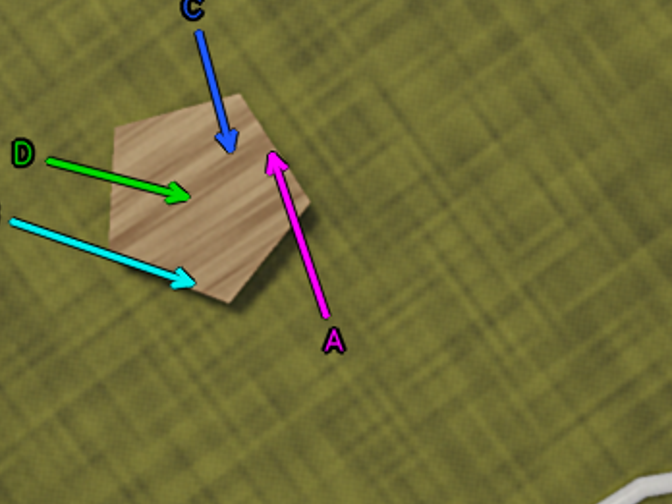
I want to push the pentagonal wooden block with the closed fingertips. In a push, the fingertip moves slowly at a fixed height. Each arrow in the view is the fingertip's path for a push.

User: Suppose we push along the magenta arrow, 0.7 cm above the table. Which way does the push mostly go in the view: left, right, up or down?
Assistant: up

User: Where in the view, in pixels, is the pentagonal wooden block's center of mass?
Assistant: (200, 196)

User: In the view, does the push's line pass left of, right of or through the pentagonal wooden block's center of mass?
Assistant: Right of it

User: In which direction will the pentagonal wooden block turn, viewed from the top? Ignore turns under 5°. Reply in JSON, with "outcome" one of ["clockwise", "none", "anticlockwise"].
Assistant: {"outcome": "anticlockwise"}
